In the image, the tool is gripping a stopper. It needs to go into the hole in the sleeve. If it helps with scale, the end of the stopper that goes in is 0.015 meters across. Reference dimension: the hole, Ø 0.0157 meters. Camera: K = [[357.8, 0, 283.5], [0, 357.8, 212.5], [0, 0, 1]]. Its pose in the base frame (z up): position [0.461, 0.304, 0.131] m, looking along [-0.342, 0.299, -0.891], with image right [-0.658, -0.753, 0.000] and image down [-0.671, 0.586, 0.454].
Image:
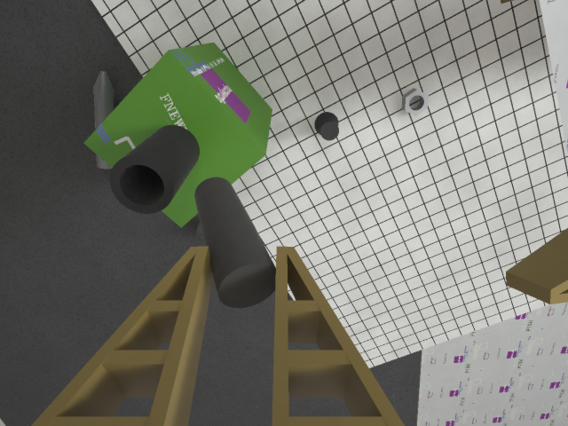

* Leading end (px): [214, 193]
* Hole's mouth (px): [141, 185]
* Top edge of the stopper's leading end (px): [213, 177]
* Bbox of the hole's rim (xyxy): [119, 164, 164, 205]
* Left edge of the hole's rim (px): [120, 185]
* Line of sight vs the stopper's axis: 36°
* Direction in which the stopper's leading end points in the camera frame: [-0.35, -0.59, 0.73]
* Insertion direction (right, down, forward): [0.00, -0.45, 0.89]
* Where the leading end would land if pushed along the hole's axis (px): [218, 183]

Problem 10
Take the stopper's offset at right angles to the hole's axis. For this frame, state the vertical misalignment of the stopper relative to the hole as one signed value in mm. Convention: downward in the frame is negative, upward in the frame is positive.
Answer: +0.8 mm

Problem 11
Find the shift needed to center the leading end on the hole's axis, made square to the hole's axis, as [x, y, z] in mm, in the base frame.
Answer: [17.5, 21.2, 0.0]

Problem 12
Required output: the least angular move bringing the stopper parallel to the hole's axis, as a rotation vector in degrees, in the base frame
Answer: [-8, 22, 0]

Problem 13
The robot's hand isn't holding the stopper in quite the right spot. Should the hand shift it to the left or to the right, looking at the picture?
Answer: It should shift it to the left.

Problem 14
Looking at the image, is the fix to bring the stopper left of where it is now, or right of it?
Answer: The fix is to bring it left.

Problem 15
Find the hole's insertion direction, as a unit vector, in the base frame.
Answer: [0.00, 0.00, -1.00]

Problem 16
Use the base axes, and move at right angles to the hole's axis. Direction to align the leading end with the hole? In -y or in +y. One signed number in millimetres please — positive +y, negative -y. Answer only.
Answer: 21.2

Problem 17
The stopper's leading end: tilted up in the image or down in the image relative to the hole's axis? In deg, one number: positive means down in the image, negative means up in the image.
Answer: -11

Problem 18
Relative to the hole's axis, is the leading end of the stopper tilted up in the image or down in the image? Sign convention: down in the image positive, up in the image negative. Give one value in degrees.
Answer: -11
